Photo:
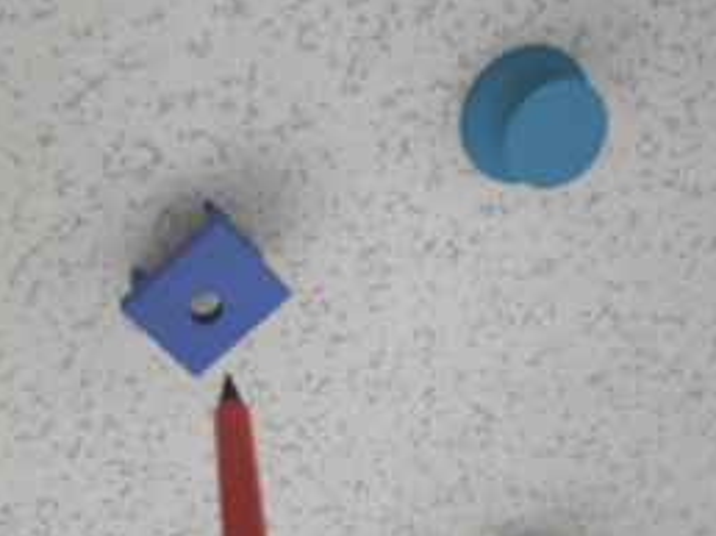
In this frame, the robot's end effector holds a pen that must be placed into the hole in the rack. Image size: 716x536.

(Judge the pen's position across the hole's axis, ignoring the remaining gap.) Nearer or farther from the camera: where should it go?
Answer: farther
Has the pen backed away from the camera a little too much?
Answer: No
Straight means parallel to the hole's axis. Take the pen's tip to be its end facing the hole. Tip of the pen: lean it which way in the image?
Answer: Left
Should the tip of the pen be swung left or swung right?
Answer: It should be swung left.
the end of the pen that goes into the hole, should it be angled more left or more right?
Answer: left
